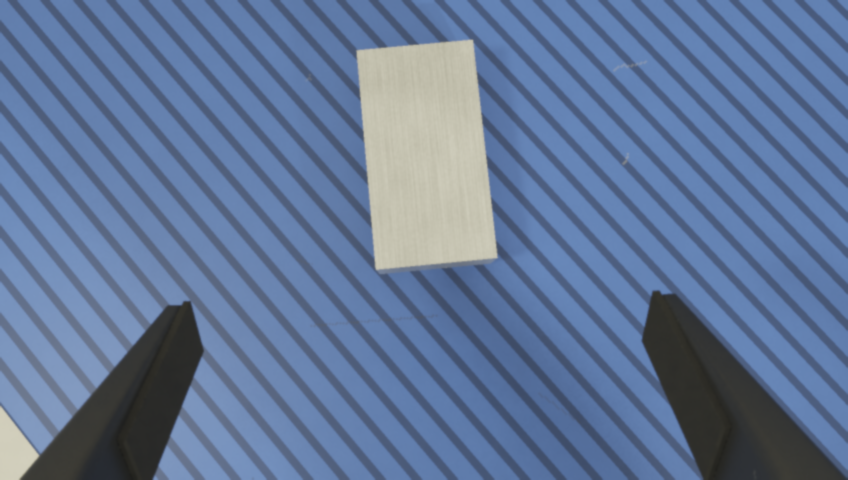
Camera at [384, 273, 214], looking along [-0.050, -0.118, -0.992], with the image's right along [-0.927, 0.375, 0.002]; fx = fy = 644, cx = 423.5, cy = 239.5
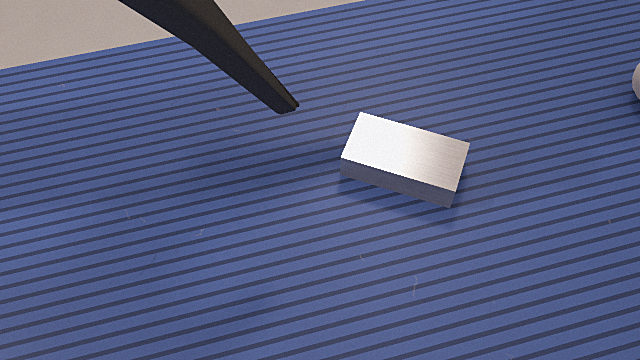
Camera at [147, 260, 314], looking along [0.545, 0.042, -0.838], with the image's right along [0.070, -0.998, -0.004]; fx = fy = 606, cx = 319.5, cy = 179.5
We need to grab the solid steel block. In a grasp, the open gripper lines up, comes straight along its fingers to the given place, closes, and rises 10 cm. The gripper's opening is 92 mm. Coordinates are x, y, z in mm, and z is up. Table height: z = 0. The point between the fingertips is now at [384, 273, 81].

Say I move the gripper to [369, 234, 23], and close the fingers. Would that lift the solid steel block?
No
